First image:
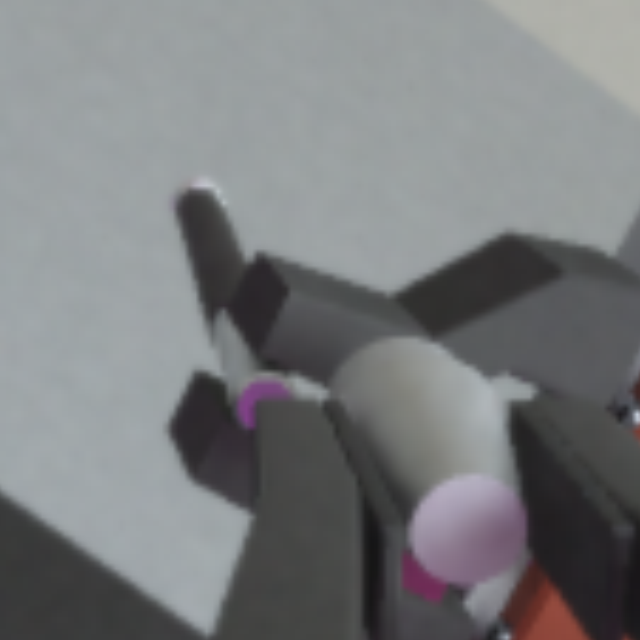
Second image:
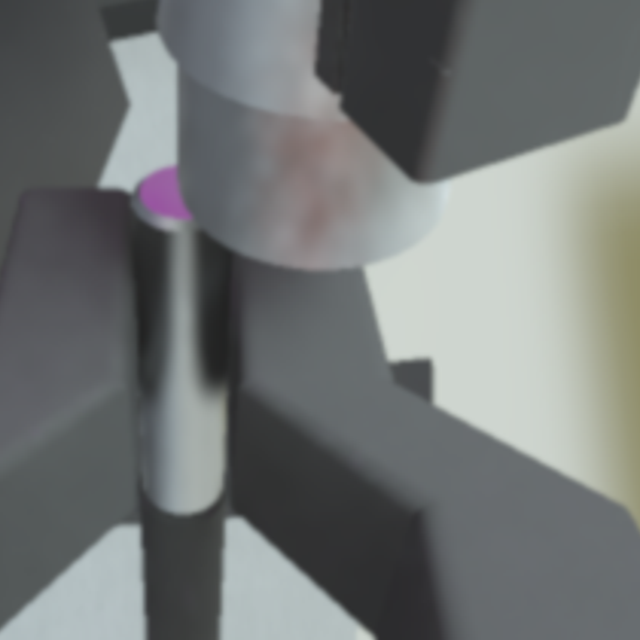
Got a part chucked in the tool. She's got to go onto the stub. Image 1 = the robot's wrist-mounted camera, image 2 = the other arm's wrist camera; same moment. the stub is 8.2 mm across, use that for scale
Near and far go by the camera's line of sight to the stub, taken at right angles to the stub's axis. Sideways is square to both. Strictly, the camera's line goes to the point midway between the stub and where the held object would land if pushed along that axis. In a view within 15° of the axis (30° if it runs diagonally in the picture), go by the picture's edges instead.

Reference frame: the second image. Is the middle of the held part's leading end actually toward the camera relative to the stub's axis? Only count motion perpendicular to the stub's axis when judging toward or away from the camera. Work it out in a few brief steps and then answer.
The second image: leading end at (311, 182), stub at (182, 191)
The first image: leading end at (398, 410), stub at (266, 405)
Let g be the gap along the axis, d the offset away from the second image's camera, and s the offset to the right in the second image
s ≈ 9.2 mm
In the second image it looks 0.6 mm out along the axis: 0.78 g + 0.63 d - 0.04 s = 0.6
In the first image it looks 5.5 mm out along the axis: 0.3 g - 0.72 d - 0.62 s = 5.5
Solving: g = 10.3 mm, d = -11.3 mm
Answer: yes
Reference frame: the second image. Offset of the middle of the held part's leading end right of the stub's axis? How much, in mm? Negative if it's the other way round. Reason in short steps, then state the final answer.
Leading end at (311, 182), stub at (182, 191)
Gap along the axis ≈ 10.4 mm
Pushed straight on, it lands at (300, 295)
Its miss has a component of 121.5 px right
Scale that way ≈ 13.15 px/mm
Offset = 121.5 / 13.15 = 9.2 mm
Answer: 9.2
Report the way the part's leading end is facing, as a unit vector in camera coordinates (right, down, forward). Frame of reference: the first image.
[0.00, -0.31, 0.95]
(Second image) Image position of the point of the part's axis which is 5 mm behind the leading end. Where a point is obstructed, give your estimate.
(317, 119)
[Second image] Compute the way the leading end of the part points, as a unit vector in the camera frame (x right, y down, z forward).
[0.00, 0.71, 0.70]
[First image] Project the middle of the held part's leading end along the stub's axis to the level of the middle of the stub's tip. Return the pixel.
(384, 386)
